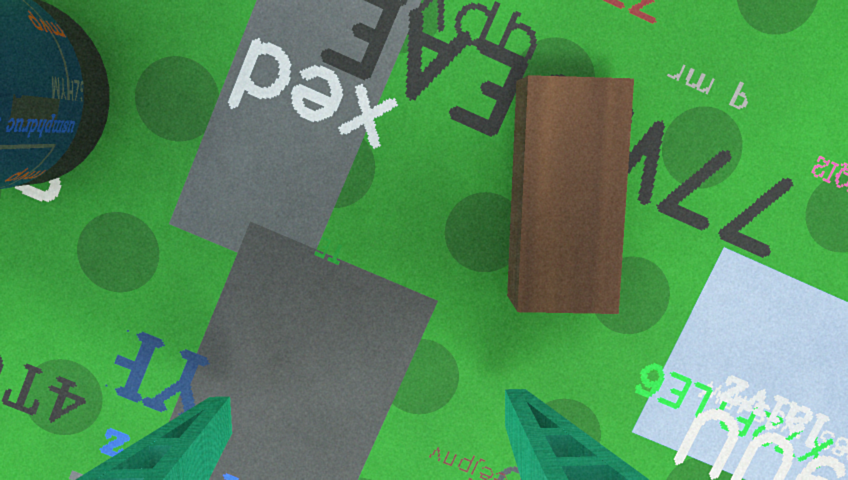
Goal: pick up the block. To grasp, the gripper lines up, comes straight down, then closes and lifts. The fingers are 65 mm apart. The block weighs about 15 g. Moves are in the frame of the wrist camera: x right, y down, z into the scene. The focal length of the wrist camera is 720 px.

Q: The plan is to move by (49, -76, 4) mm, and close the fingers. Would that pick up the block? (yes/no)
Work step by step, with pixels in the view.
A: Open fingertips: (439, 95) and (705, 91)
Their height above the table: 9 mm
Way in: clear.
The fingers overlap it by 9 mm from their tips.
Width at the pads: 24 mm
Once gripped, the pads press on it head-on.
Weight: about 15 g
Center of mass: (566, 194), 26 mm horizontally from the middle of where it's gripped
The pads can hold that.
Answer: yes
